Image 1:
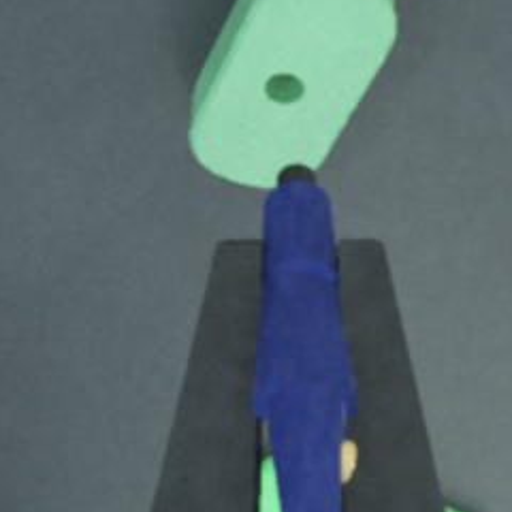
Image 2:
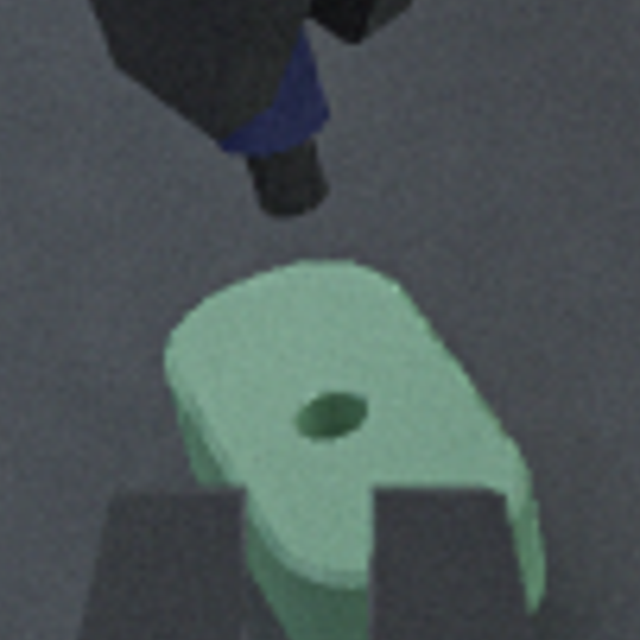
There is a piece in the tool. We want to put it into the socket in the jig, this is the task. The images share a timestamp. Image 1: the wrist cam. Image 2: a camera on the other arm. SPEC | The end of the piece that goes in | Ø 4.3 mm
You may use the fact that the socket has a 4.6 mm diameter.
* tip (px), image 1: (296, 179)
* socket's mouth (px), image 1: (284, 89)
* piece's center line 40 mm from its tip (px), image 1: (308, 480)
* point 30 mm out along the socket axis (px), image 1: (284, 285)
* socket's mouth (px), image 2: (331, 413)
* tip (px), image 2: (295, 200)
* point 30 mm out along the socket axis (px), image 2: (242, 17)
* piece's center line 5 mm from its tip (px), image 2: (273, 129)
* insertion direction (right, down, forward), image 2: [0.11, 0.80, 0.58]
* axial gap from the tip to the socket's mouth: 15.7 mm
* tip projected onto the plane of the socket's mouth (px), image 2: (338, 399)
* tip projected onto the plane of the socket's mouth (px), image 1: (295, 85)
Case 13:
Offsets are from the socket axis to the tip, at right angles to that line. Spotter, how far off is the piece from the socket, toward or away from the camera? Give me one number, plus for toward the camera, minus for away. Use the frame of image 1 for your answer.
+0.6 mm
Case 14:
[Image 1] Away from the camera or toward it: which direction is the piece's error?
Toward the camera.
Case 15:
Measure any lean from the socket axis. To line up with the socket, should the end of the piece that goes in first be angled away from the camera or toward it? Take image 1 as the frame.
toward
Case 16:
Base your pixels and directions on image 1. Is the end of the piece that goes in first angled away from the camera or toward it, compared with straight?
away
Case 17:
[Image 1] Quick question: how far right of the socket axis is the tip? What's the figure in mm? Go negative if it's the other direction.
1.3
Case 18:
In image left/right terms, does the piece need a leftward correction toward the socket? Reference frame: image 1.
Yes
